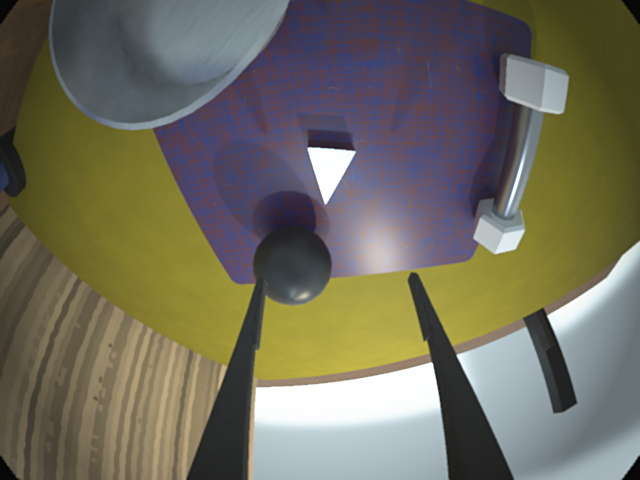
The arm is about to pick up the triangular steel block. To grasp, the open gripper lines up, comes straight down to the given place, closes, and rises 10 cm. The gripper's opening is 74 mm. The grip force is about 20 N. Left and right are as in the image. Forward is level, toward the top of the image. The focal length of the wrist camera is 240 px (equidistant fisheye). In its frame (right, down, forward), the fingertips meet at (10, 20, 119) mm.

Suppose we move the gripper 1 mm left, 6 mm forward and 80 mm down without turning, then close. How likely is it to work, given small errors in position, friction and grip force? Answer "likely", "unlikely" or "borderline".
likely
